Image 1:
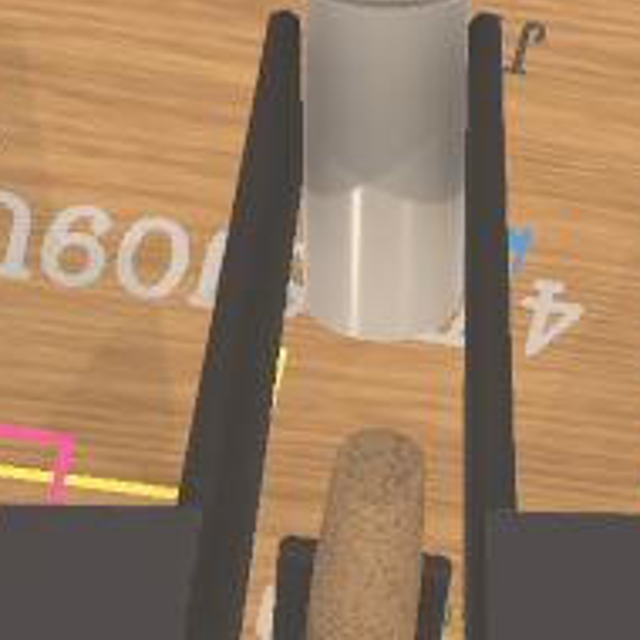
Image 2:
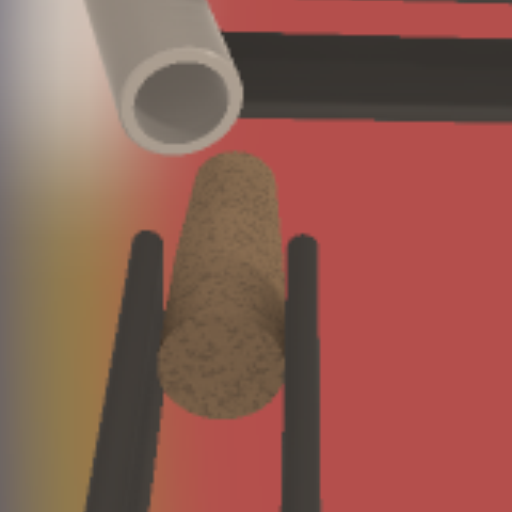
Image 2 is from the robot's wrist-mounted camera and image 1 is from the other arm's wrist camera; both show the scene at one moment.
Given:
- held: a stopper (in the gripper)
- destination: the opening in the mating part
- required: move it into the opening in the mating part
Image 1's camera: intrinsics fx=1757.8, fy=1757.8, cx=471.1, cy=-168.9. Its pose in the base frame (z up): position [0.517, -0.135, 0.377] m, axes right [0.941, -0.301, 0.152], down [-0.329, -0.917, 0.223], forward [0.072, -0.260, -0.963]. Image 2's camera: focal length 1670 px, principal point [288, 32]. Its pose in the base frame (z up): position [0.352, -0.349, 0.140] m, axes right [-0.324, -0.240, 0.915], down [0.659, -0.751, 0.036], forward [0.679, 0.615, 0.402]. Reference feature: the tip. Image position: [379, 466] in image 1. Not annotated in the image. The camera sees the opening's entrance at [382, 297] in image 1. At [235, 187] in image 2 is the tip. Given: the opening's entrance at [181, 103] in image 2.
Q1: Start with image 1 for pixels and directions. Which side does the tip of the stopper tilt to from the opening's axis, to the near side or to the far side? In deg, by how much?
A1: 15° to the near side
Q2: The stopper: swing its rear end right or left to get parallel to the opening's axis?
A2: Right
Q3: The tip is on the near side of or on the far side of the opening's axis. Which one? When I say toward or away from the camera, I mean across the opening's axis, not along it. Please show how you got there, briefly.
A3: Image 1: tip at [379, 466], opening at [382, 297]
Image 2: tip at [235, 187], opening at [181, 103]
Let g be the gap along the axis, d the offset away from image 1's camera, and s the offset to the right in image 1
s ≈ 0.1 mm
In image 1 it looks 17.0 mm out along the axis: 0.84 g - 0.54 d = 17.0
In image 2 it looks 2.6 mm across the axis (right is positive): -0.93 d - 0.38 s = 2.6
Solving: g = 18.4 mm, d = -2.8 mm
Answer: Near side
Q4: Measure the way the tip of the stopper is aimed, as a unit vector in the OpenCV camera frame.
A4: [0.10, -0.83, -0.55]
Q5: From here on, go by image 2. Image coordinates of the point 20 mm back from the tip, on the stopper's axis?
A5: [227, 282]
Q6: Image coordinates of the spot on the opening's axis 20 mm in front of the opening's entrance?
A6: [214, 194]
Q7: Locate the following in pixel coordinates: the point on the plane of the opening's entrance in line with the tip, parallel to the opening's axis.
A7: [203, 103]
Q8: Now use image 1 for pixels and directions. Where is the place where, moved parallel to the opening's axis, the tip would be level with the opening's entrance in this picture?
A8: [382, 313]
